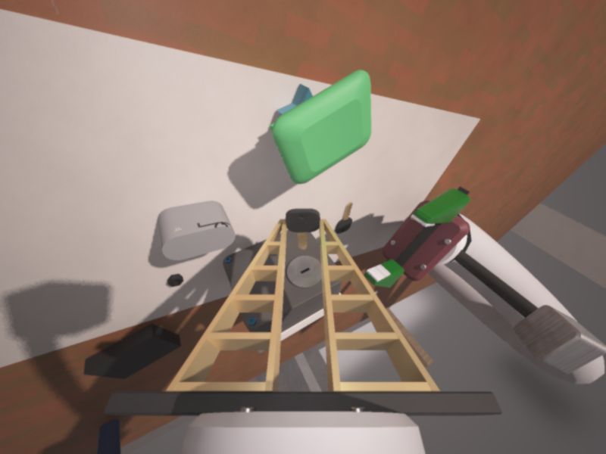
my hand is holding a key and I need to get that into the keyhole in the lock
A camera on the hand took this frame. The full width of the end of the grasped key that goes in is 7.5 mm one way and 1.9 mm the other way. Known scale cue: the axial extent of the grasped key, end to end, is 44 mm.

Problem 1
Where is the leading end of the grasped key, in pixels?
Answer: [303, 248]

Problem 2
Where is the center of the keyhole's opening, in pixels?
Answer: [305, 270]

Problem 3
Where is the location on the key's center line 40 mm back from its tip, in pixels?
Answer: [302, 214]

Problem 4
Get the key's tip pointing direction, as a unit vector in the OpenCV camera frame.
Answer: [0.02, 0.57, 0.82]

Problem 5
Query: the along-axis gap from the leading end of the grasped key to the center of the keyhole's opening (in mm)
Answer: 24.7 mm

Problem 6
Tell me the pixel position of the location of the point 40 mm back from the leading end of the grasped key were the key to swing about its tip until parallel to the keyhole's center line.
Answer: [302, 208]

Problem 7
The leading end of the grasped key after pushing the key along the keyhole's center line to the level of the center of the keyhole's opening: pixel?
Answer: [304, 266]

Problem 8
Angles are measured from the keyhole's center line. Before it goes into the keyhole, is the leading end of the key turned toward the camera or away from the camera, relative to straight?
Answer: away

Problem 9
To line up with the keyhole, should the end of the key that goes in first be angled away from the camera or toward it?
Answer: toward

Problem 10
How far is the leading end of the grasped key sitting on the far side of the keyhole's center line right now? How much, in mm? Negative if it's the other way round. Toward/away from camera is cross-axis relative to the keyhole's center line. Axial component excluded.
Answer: 4.3

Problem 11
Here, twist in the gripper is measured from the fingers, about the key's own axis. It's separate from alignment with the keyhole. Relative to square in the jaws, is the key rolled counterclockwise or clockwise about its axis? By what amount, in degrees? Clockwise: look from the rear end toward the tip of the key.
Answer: Unclear from this view: probably between 13° clockwise and 16° counterclockwise. I'd look again from closer, or from another side.

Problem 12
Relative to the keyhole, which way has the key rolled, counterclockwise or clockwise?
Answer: clockwise

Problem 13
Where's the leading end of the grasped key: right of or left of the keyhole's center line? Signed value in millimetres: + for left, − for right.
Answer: 0.3

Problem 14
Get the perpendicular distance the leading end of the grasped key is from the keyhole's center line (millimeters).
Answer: 4.3 mm
